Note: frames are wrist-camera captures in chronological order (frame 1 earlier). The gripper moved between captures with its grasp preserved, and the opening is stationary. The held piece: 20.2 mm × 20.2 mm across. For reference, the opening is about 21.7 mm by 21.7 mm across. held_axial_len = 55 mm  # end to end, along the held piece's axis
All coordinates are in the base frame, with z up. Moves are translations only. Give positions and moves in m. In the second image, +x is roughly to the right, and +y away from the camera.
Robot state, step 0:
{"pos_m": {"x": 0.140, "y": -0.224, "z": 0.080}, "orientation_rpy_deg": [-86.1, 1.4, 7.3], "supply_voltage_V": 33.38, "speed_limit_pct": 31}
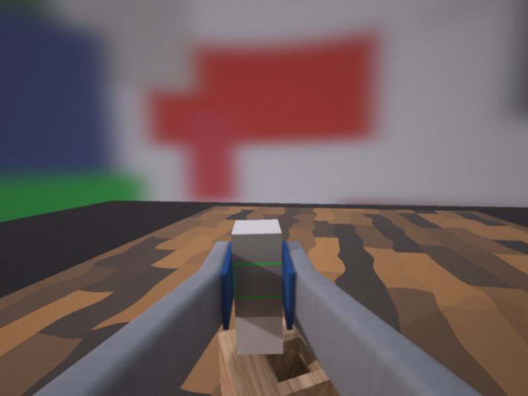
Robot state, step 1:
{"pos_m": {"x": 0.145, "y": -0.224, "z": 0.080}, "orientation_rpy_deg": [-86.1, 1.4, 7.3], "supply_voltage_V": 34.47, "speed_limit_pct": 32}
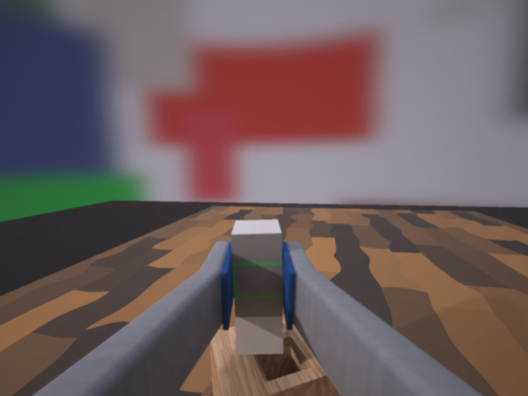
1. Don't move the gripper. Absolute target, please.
{"x": 0.145, "y": -0.224, "z": 0.080}

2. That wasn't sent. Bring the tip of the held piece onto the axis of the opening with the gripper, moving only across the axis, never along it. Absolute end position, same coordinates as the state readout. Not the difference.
{"x": 0.155, "y": -0.223, "z": 0.080}

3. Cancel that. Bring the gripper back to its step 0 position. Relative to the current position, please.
{"x": -0.005, "y": 0.000, "z": 0.000}

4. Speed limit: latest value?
32%
